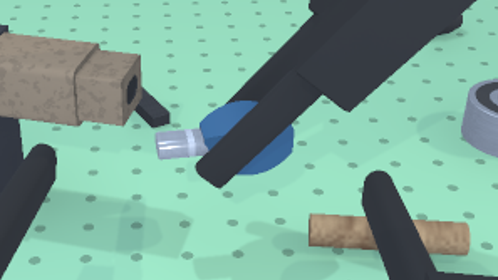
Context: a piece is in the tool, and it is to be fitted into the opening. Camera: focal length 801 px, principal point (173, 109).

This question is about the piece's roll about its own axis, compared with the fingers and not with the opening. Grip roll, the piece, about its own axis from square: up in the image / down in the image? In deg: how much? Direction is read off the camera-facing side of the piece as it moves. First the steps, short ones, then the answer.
Across its tip, its midline runs from (157, 138) to (157, 153)
Square in the fingers, that would run from (157, 138) to (157, 153)
So it's rolled about 0°
Answer: 0°

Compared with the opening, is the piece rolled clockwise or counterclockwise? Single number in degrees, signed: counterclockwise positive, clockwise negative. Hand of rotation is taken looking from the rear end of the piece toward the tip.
+4

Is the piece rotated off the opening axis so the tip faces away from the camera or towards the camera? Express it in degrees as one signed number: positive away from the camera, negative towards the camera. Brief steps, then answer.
If it were straight, the piece would be seen about 76° from end-on
It's seen about 96° from end-on
Its rear end leans 96 - 76 = 20° away from the camera, so its tip points towards the camera
Answer: -20

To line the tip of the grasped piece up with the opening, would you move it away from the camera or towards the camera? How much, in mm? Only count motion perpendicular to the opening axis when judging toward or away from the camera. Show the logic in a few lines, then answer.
Tip at (157, 146), opening at (131, 89)
Gap along the axis ≈ 12.6 mm
Pushed straight in, it lands at (116, 140)
Its miss has a component of 8.6 px towards the camera
Scale that way ≈ 0.96 px/mm
Offset = 8.6 / 0.96 = 9.0 mm
Answer: 9.0 mm away

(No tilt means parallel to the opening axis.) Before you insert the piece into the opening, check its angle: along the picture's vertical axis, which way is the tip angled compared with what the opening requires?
Down
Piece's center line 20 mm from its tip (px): (224, 139)
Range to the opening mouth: 24.7 cm
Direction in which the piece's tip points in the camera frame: [-0.99, 0.09, -0.12]
